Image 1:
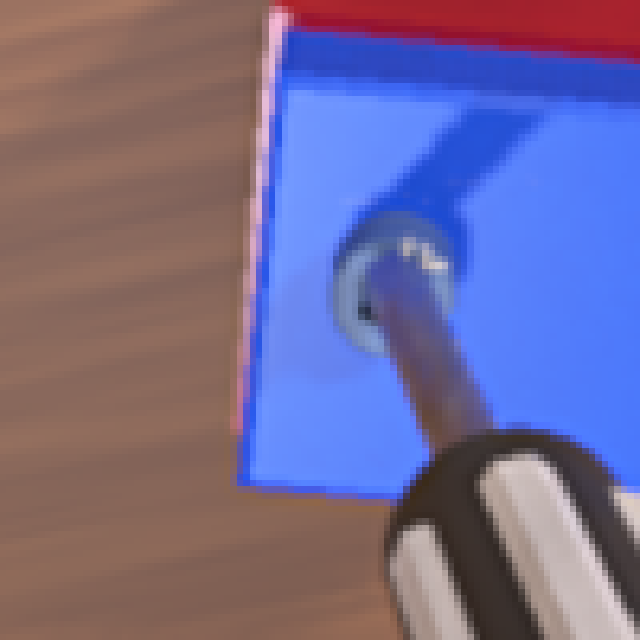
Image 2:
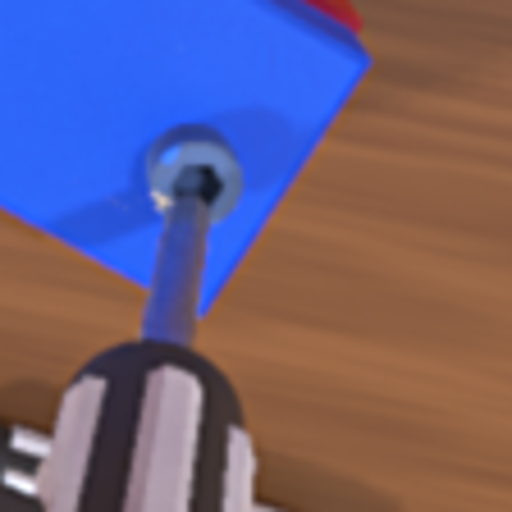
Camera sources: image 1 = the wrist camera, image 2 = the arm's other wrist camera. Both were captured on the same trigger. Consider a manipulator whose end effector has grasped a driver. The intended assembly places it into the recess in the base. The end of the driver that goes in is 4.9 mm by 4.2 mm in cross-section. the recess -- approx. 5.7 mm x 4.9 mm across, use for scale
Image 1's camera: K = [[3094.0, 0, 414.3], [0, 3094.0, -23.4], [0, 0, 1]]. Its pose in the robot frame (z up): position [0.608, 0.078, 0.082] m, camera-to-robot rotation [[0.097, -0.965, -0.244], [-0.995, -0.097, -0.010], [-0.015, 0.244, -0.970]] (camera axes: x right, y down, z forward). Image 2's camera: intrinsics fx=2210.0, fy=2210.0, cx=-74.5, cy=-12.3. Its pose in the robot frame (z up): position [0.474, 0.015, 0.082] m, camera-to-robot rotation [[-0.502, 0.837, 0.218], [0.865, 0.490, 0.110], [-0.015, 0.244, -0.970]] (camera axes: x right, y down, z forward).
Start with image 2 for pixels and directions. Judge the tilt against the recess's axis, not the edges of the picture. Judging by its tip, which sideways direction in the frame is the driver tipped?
Right
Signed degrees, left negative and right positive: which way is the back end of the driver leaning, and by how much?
-8.1°
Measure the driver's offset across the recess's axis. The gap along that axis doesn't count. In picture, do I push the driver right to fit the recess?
Yes
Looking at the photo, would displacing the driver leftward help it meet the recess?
No
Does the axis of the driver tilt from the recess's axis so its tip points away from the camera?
yes
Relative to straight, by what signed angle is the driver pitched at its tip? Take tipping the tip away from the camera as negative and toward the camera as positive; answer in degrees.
-3.7°
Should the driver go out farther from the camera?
No
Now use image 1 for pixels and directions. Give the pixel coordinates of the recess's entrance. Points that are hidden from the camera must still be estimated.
[393, 301]
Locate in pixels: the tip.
[393, 279]
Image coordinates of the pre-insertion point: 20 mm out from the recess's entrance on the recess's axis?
[387, 401]
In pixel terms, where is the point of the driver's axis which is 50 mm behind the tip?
[502, 528]
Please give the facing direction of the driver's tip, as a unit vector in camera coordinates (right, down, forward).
[-0.13, -0.20, 0.97]
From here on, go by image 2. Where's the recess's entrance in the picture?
[197, 186]
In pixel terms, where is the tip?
[188, 213]
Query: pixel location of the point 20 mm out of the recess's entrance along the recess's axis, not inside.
[219, 255]
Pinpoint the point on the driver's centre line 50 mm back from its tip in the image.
[155, 409]
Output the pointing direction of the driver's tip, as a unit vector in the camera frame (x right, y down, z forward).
[0.17, -0.22, 0.96]
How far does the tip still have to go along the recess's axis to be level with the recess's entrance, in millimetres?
2.2 mm
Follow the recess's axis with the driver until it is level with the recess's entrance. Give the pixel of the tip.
[186, 206]
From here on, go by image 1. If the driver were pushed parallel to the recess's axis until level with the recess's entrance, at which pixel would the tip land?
[394, 269]
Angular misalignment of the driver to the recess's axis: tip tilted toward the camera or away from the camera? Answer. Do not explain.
away
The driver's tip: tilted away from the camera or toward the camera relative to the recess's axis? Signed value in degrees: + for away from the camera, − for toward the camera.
3.2
